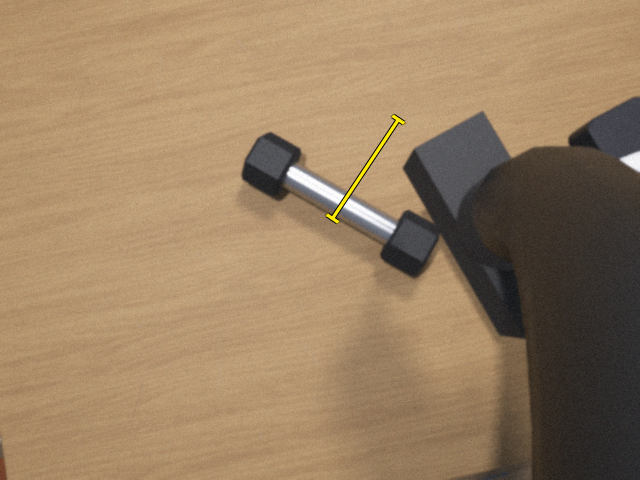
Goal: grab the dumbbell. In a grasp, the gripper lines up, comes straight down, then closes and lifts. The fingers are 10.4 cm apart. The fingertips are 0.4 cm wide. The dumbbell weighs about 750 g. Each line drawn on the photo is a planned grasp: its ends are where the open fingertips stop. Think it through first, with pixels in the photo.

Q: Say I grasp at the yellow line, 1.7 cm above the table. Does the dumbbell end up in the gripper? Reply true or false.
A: Open fingertips: (332, 218) and (398, 119)
Way in: clear.
The fingers overlap it by 1.6 cm from their tips.
Width at the pads: 2.3 cm
Once gripped, the pads press on it head-on.
Weight: about 750 g
Center of mass: (340, 203), 0.1 cm horizontally from the middle of where it's gripped
The pads can hold that.
Answer: true
